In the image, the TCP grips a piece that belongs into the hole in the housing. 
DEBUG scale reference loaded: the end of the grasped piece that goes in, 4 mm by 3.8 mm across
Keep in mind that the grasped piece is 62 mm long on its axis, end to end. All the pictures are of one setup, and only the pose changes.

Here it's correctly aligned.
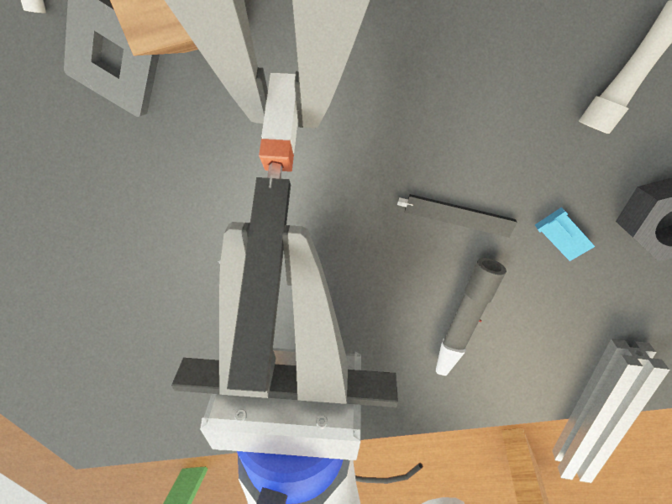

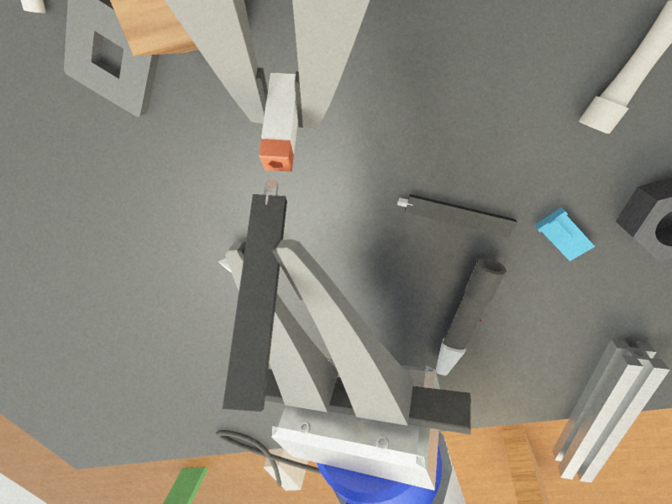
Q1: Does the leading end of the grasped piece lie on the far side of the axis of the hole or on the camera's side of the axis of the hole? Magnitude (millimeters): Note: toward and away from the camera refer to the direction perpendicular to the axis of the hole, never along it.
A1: 1.4 mm to the far side
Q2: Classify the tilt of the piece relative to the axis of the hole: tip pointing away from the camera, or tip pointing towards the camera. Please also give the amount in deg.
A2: 0 degrees
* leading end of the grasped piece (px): [272, 182]

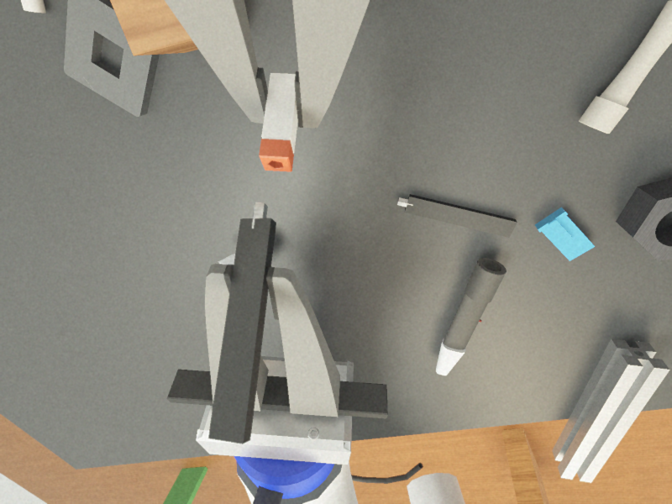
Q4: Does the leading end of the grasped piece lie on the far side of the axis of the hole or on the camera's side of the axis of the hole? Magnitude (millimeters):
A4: 2.3 mm to the far side
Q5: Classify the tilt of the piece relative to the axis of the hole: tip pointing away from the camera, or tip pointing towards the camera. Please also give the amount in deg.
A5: 0 degrees
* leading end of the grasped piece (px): [260, 204]

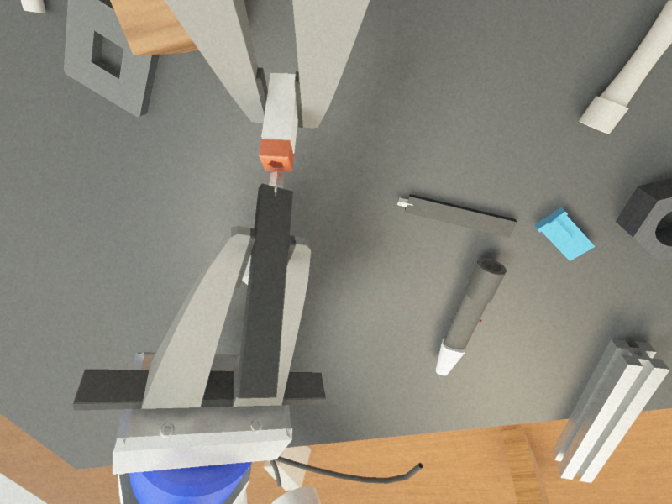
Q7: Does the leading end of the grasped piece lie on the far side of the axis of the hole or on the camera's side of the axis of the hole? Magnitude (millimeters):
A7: 2.1 mm to the far side
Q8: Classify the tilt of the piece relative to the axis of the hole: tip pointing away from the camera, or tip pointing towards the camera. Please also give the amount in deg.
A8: 2 degrees away
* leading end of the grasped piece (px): [277, 174]

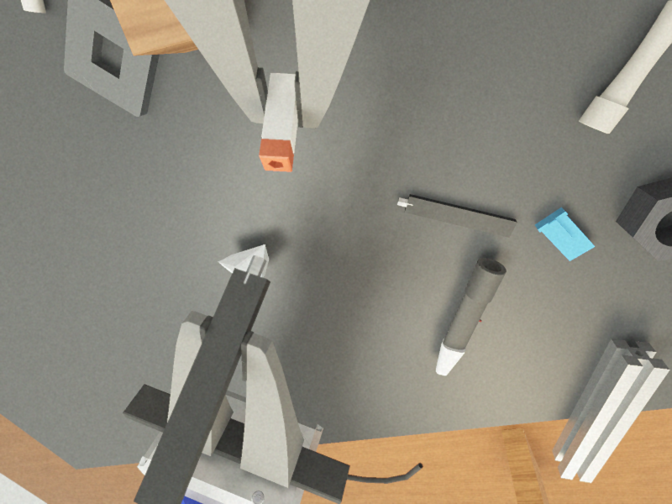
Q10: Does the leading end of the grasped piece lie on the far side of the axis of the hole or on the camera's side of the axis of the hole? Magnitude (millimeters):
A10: 1.1 mm to the camera's side
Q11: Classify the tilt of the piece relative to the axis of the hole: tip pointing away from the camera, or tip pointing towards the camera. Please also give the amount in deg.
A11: 4 degrees towards
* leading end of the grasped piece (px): [259, 257]
